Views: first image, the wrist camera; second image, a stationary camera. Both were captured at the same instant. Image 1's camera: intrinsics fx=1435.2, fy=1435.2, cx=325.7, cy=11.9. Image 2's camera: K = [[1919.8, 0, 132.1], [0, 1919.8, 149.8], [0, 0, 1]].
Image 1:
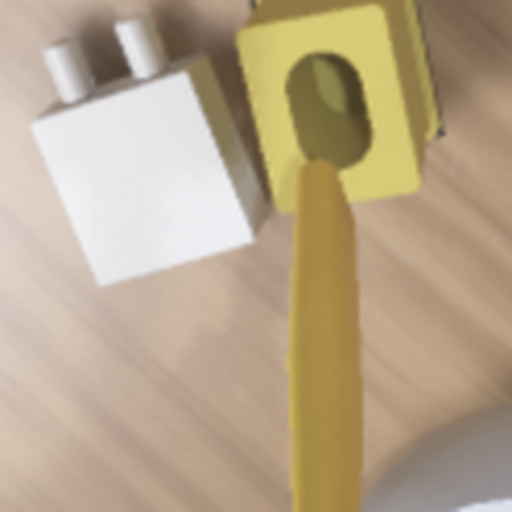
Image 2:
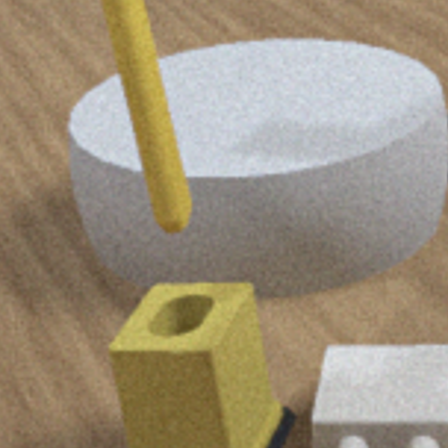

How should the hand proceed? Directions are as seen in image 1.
Swing the grasped handle's rear end 7.3° left and 2.0° toward the camera, pivoting on its leading end. Turn it 4.8° clockwise, as seen from its rear end. Move the grasped handle 4.1 mm left and 7.1 mm toward the camera. Then guide it straight in.
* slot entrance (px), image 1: [329, 111]
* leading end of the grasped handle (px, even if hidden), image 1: [326, 192]
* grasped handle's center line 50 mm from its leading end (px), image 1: [326, 344]
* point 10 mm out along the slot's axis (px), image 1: [323, 128]
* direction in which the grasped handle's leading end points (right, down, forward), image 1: [0.00, -0.30, 0.95]
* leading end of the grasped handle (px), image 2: [177, 227]
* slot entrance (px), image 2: [181, 315]
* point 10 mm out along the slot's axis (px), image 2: [174, 280]
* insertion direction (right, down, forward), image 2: [0.18, 0.92, 0.35]
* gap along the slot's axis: 20.8 mm
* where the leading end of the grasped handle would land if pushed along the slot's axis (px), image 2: [191, 300]
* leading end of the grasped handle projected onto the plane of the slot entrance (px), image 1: [338, 153]

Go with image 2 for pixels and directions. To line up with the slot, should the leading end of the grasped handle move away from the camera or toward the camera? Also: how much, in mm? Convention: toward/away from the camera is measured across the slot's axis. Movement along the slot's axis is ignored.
toward, 7.6 mm

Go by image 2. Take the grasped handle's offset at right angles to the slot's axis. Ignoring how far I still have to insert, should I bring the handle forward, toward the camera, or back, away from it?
I should bring it forward.
